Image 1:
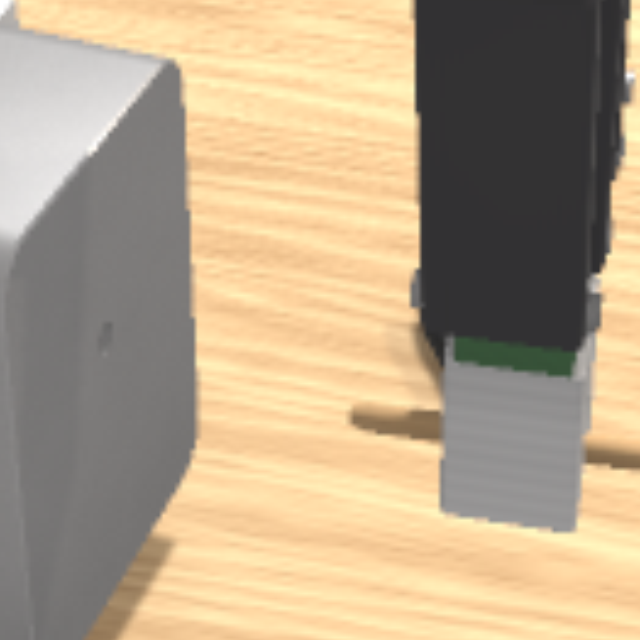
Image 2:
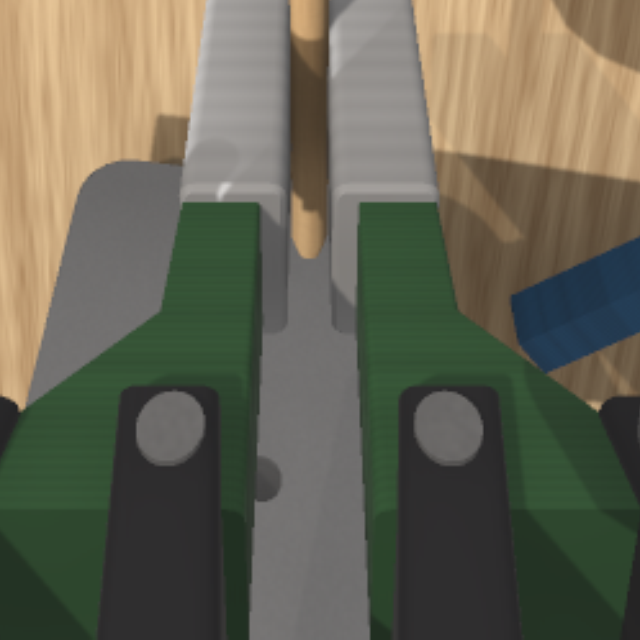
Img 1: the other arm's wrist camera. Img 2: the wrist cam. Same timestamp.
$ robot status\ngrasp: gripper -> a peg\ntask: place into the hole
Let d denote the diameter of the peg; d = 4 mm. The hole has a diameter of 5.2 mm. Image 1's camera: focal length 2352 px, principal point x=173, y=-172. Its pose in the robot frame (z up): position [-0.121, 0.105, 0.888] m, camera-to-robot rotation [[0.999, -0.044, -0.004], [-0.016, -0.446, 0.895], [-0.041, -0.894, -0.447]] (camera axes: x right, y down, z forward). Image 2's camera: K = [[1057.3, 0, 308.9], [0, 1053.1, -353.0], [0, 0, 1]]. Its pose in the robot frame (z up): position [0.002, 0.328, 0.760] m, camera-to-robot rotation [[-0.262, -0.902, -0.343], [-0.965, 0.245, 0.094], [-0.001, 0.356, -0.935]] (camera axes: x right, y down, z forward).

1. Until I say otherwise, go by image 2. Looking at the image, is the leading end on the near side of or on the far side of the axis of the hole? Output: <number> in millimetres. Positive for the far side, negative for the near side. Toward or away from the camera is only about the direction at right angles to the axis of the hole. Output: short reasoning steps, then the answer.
Image 2: leading end at x=309, y=249, hole at x=261, y=478
Image 1: leading end at x=350, y=414, hole at x=104, y=339
Let g be the gap along the axis, d the offset away from image 2's camera, and s the offset to the right in image 2
s ≈ -0.6 mm
In image 2 it looks 21.2 mm out along the axis: 0.52 g + 0.85 d = 21.2
In image 1 it looks 35.0 mm out along the axis: 0.93 g + 0.19 d - 0.31 s = 35.0
Solving: g = 37.0 mm, d = 2.3 mm
Answer: +2.3
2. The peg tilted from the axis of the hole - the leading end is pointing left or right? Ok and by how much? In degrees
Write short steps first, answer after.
Leading end at x=309, y=249
30 mm back along its center line: x=309, y=36
If it were straight, that would be at x=357, y=42
The difference has a component of 47.8 px left
At about 9.65 px/mm, that's 47.8 / 9.65 = 5.0 mm
Its back end leans asin(5.0 / 30) = 10° that way, so its leading end points right
Answer: Right, 10°
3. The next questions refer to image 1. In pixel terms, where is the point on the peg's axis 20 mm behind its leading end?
x=497, y=435
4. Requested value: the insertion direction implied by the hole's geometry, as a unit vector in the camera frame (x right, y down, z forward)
[-0.91, -0.15, 0.38]
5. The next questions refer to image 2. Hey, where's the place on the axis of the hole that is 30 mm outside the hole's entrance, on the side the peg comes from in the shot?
x=300, y=310
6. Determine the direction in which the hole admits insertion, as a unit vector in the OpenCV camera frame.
[-0.17, 0.92, 0.35]
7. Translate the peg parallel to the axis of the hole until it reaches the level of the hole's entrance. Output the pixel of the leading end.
x=260, y=458
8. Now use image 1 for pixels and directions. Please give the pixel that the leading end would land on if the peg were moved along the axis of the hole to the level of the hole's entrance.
x=106, y=351
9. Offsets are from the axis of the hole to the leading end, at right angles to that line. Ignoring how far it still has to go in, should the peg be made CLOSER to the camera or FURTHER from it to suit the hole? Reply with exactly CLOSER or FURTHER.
CLOSER
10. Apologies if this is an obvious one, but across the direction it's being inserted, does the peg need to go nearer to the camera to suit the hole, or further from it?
nearer
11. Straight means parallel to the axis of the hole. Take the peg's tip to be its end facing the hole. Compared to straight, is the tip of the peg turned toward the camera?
Yes
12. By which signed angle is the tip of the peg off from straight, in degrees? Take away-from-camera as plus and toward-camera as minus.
-8°
